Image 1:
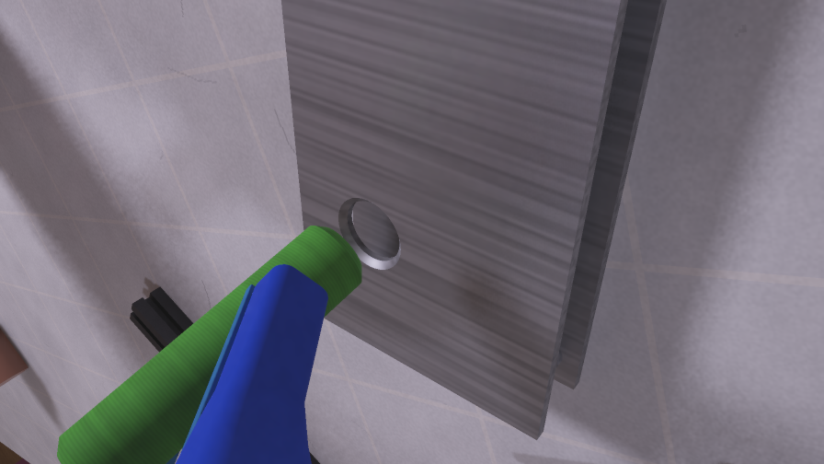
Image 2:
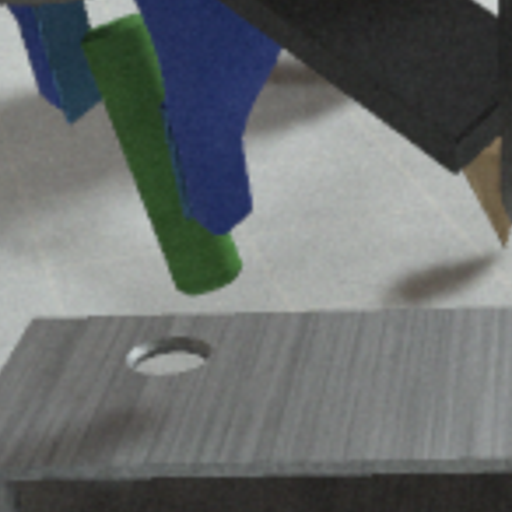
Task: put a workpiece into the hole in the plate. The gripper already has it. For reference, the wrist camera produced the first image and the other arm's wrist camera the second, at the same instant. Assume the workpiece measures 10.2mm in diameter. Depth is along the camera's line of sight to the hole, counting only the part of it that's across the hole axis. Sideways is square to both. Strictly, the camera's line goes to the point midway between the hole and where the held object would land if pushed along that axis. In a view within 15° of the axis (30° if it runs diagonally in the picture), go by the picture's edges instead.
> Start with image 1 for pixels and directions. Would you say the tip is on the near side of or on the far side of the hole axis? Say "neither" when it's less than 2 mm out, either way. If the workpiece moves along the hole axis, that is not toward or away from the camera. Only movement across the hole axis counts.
Near side
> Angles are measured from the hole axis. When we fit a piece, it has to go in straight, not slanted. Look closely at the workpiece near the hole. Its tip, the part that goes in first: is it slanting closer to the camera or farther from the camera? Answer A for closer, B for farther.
A
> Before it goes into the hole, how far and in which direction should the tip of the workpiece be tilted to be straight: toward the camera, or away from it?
17.1° away from the camera
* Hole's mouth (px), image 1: (368, 234)
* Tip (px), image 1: (341, 249)
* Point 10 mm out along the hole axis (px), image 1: (326, 265)
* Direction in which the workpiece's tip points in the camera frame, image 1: [0.68, -0.62, 0.39]
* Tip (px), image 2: (213, 285)
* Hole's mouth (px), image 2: (169, 355)
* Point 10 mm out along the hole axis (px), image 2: (161, 295)
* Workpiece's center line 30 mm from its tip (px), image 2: (137, 89)
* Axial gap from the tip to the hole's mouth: 0.015 m
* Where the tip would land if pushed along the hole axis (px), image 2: (223, 377)
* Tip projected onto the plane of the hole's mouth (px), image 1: (408, 201)
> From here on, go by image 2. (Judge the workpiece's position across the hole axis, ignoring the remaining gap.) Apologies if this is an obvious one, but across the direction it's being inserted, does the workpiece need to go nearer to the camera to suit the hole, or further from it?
further
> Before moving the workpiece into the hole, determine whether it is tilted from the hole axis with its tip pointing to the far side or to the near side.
Near side
